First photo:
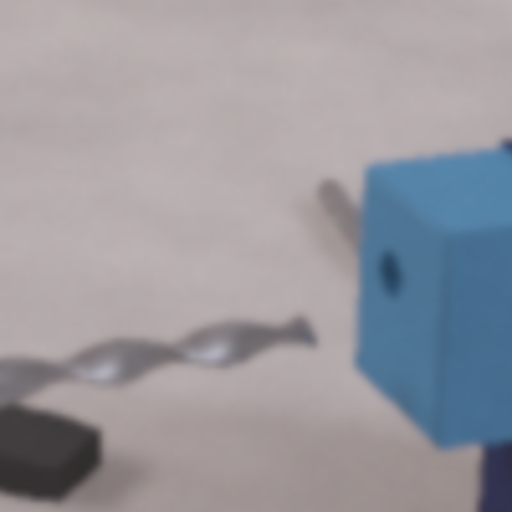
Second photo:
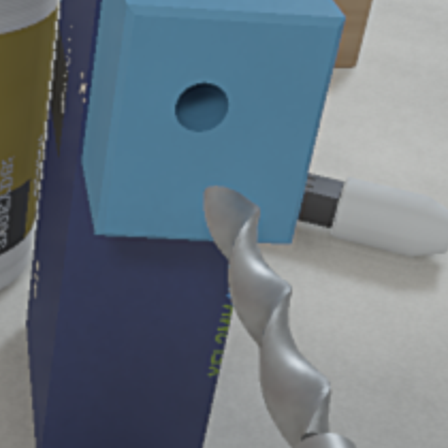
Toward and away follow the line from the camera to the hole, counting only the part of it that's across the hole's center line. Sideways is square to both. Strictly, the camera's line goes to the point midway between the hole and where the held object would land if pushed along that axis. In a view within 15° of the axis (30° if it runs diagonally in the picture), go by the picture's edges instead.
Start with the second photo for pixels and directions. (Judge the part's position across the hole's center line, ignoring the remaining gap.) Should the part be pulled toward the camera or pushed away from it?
pulled
